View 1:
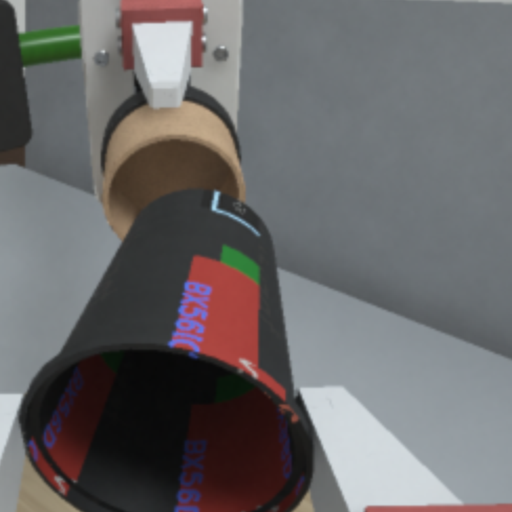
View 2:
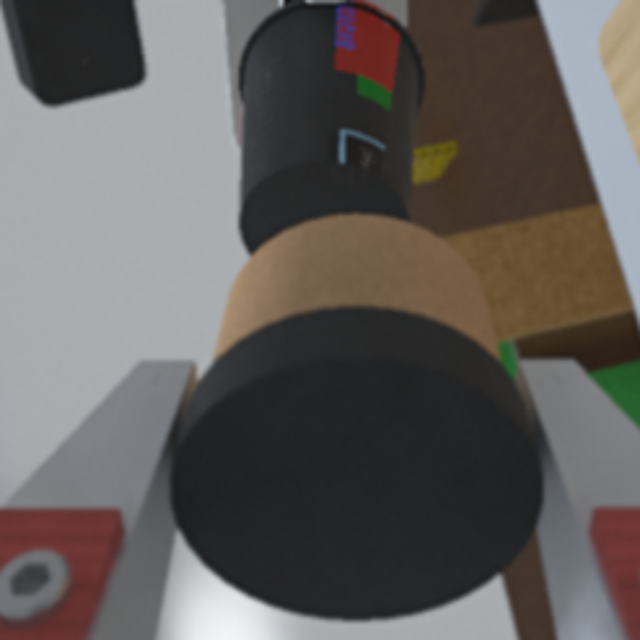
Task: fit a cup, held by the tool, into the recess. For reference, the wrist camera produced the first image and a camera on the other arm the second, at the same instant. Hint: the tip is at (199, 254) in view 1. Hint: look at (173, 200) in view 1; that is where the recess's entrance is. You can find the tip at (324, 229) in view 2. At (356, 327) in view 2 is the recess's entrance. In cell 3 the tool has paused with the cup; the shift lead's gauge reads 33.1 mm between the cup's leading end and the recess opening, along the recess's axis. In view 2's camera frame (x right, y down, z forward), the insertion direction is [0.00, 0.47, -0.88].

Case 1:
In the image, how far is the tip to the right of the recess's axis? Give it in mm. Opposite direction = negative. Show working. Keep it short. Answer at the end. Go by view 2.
Tip at (324, 229), recess at (356, 327)
Gap along the axis ≈ 33.1 mm
Pushed straight in, it lands at (316, 350)
Its miss has a component of 39.7 px to the left
Scale that way ≈ 7.17 px/mm
Offset = 39.7 / 7.17 = 5.5 mm
So: -5.5
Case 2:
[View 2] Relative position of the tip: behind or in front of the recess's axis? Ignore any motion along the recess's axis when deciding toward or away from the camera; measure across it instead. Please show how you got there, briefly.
View 2: tip at (324, 229), recess at (356, 327)
View 1: tip at (199, 254), recess at (173, 200)
Let g be the gap along the axis, d the offset away from view 2's camera, and s the offset to the right in view 2
s ≈ -5.5 mm
In view 2 it looks 17.0 mm out along the axis: 0.61 g - 0.79 d - 0.03 s = 17.0
In view 1 it looks 4.4 mm across the axis (right is positive): 1.0 d - 0.02 s = 4.4
Solving: g = 33.2 mm, d = 4.3 mm
So: behind
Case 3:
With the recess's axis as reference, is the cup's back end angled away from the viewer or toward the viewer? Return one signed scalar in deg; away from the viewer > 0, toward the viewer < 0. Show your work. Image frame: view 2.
Tip at (324, 229)
50 mm back along its center line: (331, 84)
If it were straight, that would be at (331, 119)
The difference has a component of 36.1 px toward the viewer
At about 4.07 px/mm, that's 36.1 / 4.07 = 8.9 mm
Its back end leans asin(8.9 / 50) = 10° that way, so its tip points away from the viewer
So: -10
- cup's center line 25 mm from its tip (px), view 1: (183, 333)
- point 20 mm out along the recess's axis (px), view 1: (177, 243)
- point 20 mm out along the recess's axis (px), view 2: (356, 249)
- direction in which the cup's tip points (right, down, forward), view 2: [0.00, 0.62, -0.79]
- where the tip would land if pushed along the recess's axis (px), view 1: (189, 179)
